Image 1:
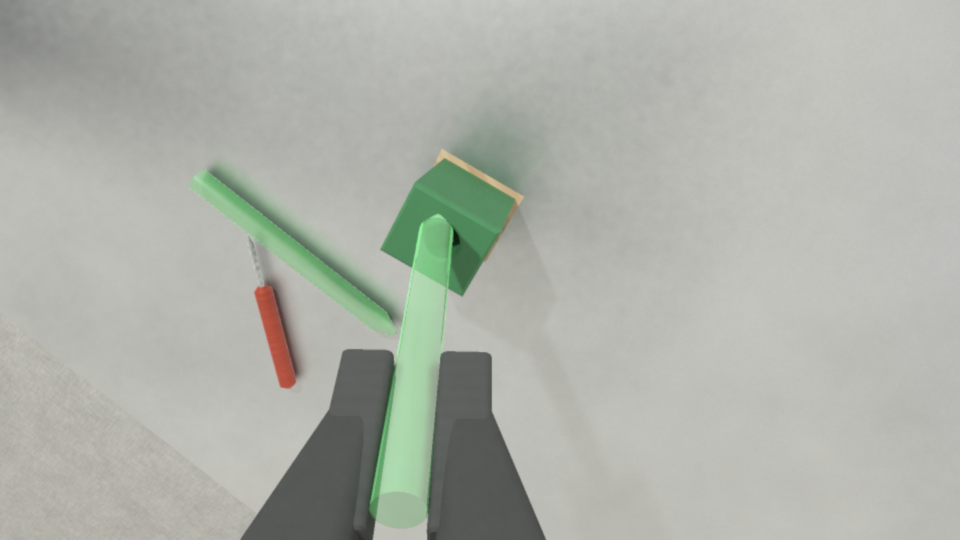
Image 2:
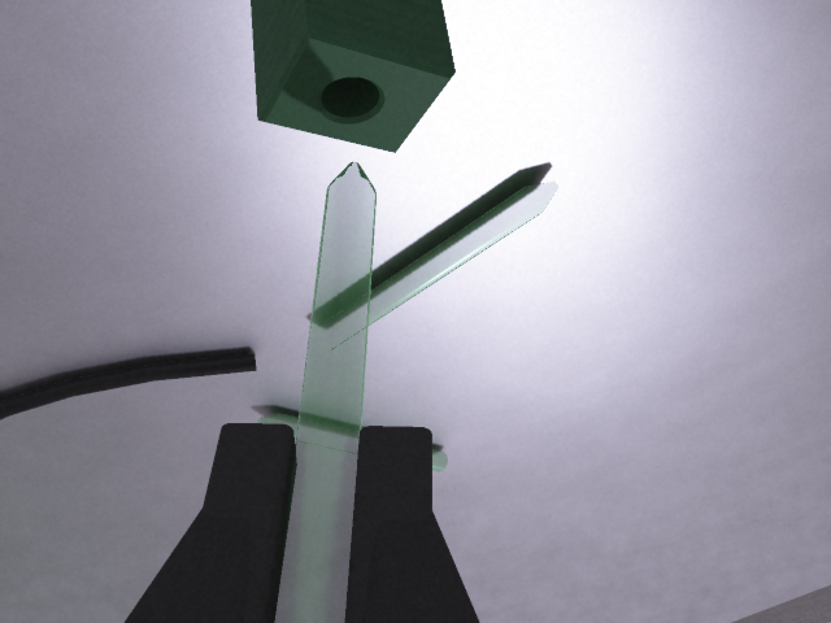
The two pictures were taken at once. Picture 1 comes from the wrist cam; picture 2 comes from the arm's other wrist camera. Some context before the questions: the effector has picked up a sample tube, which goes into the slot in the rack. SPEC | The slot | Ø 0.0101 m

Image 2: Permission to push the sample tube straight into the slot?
Not yet. Swing the sample tube's tail end 7.7 degrees right and 14.1 degrees away from the camera, pivoting on its leading end. Shift the sample tube 1 mm right and 9 mm towards the camera. Then slide it straight in.
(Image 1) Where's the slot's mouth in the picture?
[441, 241]
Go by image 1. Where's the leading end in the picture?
[438, 217]
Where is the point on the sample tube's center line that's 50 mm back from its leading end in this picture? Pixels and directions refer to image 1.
[422, 337]
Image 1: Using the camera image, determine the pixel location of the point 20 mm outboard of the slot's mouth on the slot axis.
[425, 264]
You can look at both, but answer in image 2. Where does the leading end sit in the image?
[354, 166]
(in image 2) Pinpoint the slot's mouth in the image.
[350, 101]
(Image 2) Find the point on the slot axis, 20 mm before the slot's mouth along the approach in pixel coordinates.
[362, 195]
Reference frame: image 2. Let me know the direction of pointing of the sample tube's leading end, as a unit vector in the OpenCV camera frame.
[0.01, -0.74, 0.67]
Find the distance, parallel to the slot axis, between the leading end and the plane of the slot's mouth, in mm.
7 mm
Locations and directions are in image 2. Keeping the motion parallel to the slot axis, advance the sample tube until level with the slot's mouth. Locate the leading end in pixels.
[350, 134]
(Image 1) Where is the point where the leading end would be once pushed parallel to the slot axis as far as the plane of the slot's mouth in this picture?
[443, 211]
